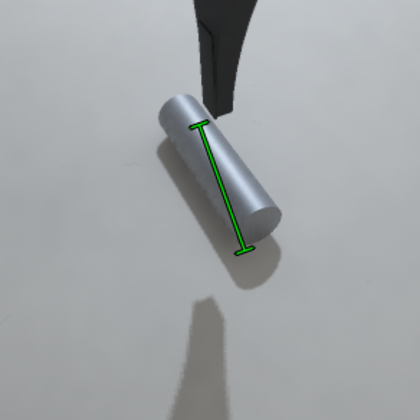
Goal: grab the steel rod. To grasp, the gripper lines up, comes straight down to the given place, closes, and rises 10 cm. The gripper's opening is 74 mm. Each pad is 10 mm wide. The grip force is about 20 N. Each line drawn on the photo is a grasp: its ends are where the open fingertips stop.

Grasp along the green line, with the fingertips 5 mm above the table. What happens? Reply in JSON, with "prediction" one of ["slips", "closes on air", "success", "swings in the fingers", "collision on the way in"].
{"prediction": "collision on the way in"}
